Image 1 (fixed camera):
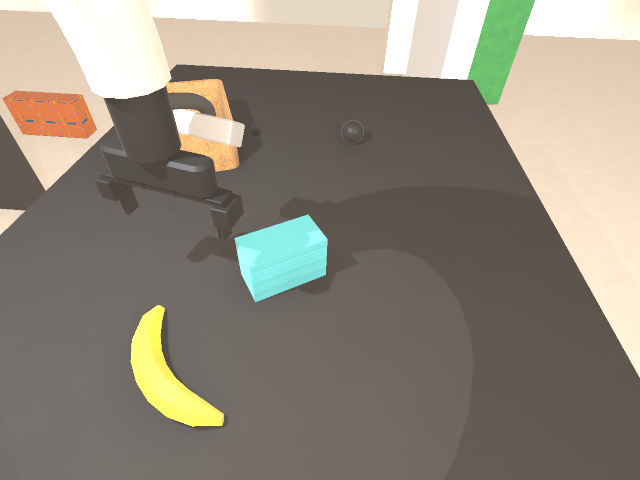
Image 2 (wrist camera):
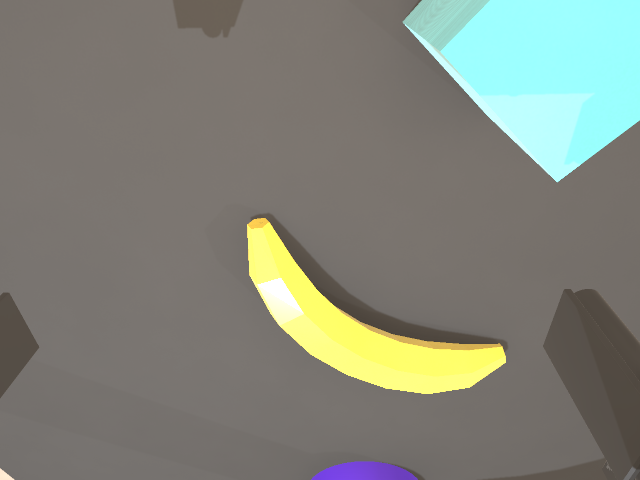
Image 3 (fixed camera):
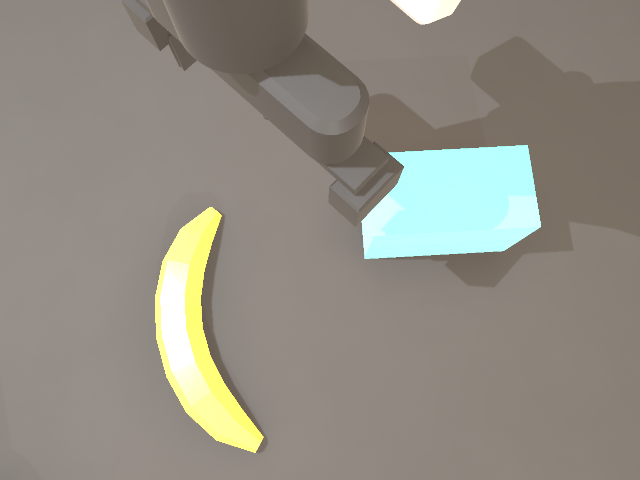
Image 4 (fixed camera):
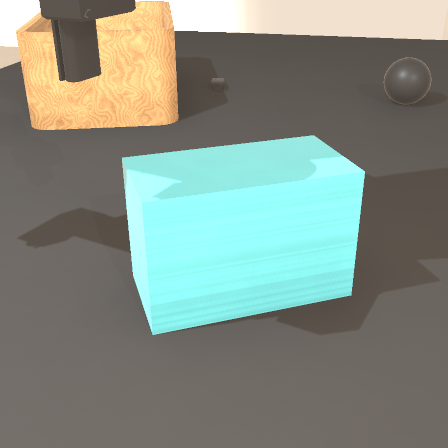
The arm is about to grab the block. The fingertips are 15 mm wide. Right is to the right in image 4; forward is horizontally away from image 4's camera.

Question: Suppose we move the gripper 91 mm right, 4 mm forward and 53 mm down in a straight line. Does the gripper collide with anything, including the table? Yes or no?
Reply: No
